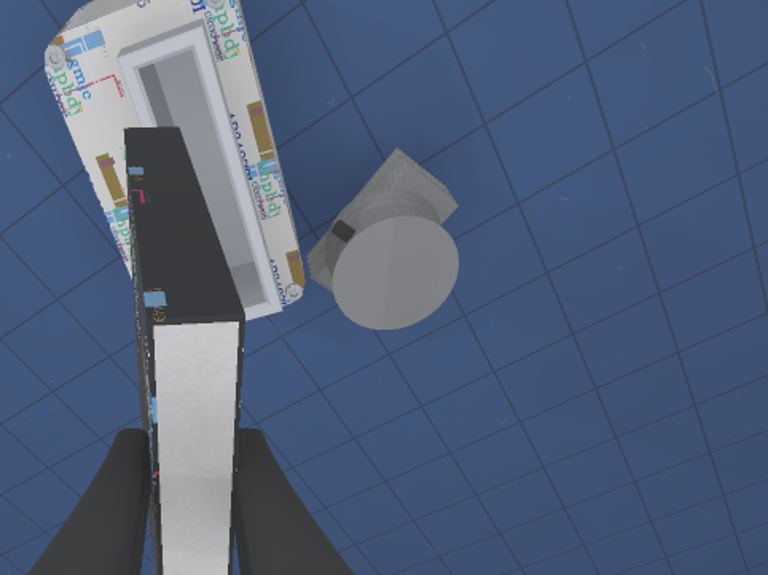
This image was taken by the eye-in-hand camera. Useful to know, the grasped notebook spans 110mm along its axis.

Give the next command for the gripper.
Swing the grasped notebook's tail end 8 degrees left and 3 degrees to the far side, pivoting on its leading end. Twist it 18 degrees counterclockwise, as seen from its tail end. Shift the grasped notebook 14.5 mm right and 9.5 mm to the near side. Then push it straight in.
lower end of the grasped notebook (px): x=156, y=279
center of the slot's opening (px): x=208, y=199
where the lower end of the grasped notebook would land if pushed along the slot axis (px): x=165, y=221
